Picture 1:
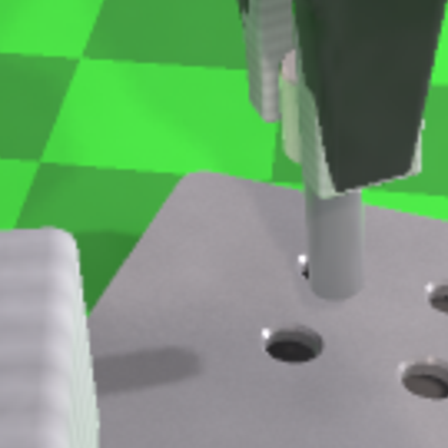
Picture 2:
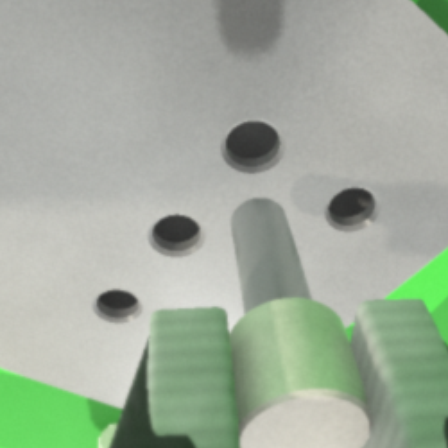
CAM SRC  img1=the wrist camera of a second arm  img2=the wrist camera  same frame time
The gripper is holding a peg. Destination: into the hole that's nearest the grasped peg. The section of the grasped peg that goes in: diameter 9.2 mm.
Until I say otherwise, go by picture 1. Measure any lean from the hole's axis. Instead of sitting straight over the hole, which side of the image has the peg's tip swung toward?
Right

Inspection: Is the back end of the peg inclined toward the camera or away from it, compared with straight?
The back end is inclined 3° toward the camera.

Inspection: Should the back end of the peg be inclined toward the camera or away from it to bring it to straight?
The back end should be inclined 3° away from the camera.

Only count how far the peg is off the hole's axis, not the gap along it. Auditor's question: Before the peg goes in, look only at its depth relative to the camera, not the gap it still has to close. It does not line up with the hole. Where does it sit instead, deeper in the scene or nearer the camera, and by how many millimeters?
Deeper in the scene, 2.7 mm

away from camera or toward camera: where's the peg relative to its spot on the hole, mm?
away from camera, 2.7 mm

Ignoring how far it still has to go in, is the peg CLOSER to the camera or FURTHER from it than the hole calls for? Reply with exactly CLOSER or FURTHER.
FURTHER

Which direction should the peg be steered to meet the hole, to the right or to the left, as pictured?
It should be steered to the left.
